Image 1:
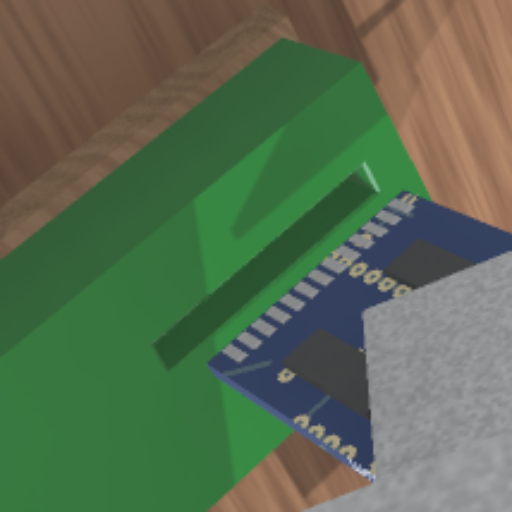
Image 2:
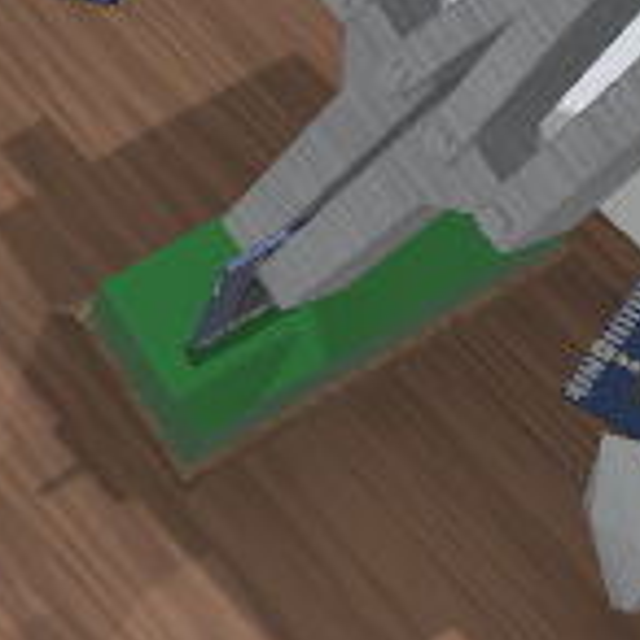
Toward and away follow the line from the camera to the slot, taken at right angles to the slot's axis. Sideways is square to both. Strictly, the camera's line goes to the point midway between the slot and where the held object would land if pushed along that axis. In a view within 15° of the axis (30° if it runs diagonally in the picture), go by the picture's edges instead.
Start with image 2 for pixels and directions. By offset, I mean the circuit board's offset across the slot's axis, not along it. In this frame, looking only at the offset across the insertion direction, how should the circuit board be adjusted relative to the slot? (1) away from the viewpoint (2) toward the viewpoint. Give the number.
1
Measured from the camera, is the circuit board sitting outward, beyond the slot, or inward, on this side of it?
Inward
